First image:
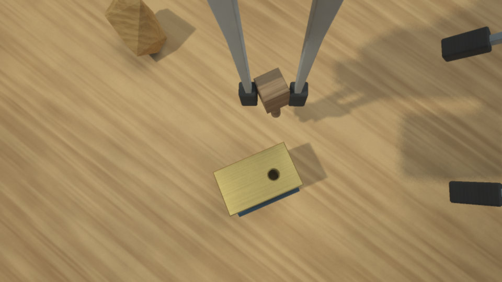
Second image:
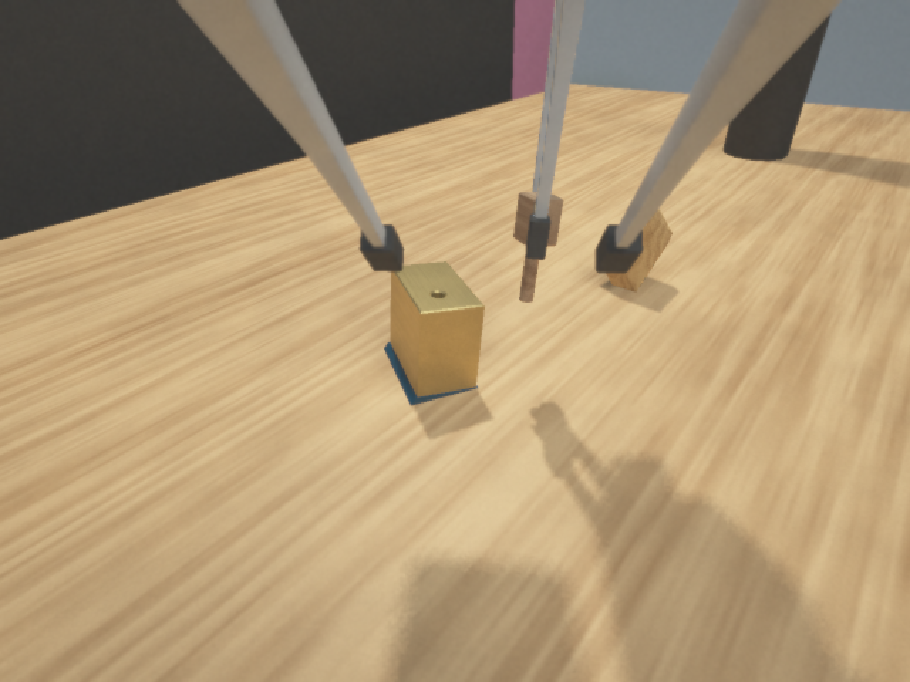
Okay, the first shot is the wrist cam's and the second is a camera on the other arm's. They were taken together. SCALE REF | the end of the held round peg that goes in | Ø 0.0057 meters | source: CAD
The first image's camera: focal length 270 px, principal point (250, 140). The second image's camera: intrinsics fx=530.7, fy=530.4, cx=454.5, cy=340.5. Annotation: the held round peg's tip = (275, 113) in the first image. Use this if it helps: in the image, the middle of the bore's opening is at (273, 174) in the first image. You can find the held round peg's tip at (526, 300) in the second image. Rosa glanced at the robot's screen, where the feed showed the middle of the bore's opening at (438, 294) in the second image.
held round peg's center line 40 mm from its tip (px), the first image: (271, 86)
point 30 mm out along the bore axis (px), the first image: (274, 169)
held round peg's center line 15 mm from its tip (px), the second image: (531, 265)
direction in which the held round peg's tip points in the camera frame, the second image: [-0.07, 0.88, 0.47]
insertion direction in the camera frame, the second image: [-0.07, 0.85, 0.52]
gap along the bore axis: 1.5 mm
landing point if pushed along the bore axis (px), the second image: (525, 303)
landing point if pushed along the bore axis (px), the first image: (275, 114)

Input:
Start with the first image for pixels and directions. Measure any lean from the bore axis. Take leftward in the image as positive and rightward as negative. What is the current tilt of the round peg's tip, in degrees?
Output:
-4°

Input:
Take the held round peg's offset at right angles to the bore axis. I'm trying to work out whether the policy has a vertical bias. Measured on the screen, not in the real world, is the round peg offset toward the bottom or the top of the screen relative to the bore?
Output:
Top
